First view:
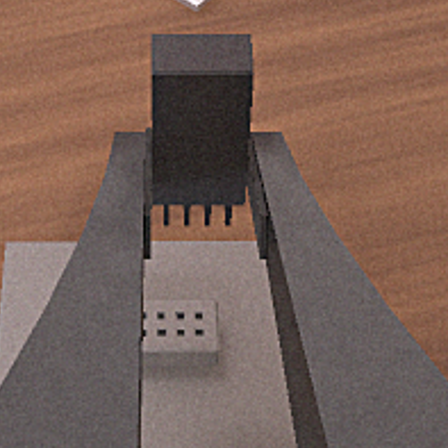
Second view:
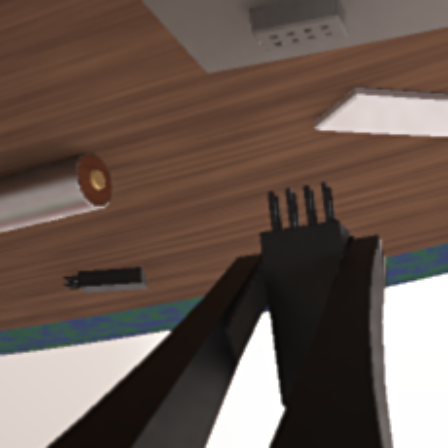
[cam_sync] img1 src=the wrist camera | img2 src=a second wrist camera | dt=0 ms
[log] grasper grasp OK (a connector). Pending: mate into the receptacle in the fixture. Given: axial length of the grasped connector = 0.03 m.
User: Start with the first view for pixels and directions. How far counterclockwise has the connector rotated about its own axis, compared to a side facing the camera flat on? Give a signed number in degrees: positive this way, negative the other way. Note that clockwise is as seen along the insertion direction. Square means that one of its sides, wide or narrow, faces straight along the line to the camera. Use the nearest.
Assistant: 3

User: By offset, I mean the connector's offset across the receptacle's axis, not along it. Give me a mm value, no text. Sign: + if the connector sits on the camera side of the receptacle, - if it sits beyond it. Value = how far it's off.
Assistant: -1

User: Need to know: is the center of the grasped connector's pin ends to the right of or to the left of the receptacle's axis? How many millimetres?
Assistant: Right, 3 mm

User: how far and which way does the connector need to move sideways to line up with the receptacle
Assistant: 3 mm left
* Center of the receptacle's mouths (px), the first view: [171, 323]
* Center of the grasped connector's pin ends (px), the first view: [196, 215]
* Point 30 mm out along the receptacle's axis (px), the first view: [173, 186]
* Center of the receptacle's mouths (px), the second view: [301, 36]
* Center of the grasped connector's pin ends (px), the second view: [299, 189]
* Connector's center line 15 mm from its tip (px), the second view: [312, 294]
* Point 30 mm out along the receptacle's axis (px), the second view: [325, 236]
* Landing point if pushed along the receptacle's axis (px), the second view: [283, 43]
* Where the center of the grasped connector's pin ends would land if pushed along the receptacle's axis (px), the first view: [193, 315]
